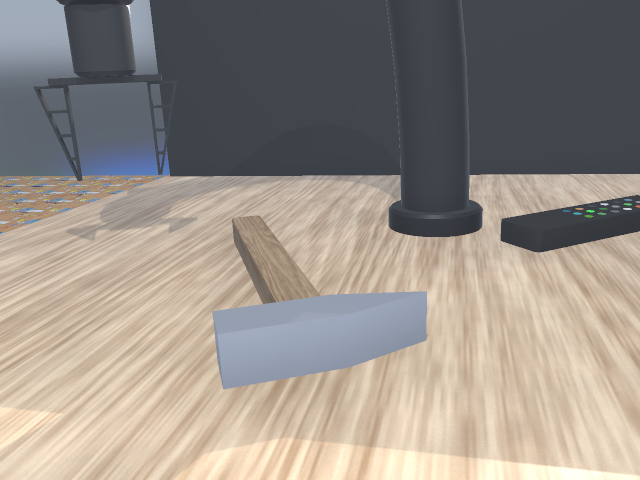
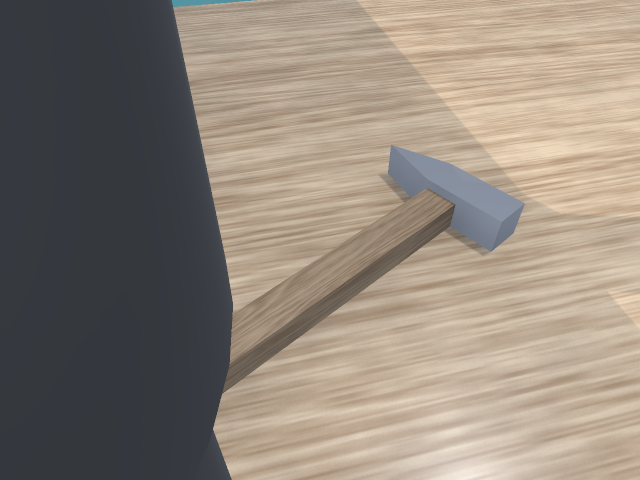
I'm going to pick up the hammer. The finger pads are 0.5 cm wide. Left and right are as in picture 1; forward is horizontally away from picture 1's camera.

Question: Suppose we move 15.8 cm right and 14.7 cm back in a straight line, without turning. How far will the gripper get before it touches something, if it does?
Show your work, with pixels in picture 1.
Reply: Path of the gripper's tip: [120, 177] to [282, 203]
Height above the table: 6.4 cm to 6.4 cm
Nothing is in the way.
Answer: All the way
